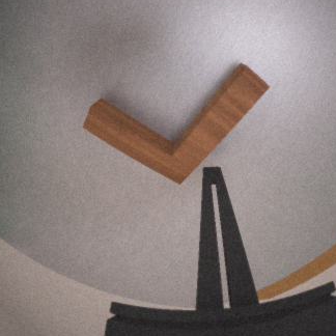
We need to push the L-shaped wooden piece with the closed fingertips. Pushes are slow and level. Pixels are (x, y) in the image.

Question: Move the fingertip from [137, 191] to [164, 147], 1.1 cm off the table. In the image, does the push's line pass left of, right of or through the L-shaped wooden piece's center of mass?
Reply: Through it

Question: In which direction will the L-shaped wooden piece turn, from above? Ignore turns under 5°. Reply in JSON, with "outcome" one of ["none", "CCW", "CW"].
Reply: {"outcome": "none"}
